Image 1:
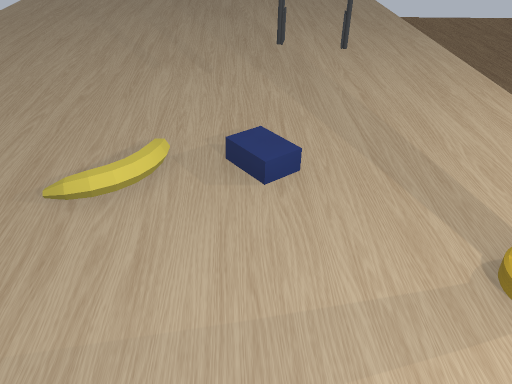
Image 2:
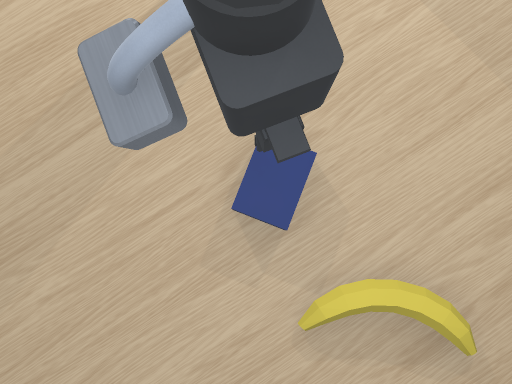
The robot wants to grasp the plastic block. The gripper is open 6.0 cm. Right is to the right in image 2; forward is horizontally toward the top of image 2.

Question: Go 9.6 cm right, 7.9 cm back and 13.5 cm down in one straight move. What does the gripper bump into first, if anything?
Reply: Nothing
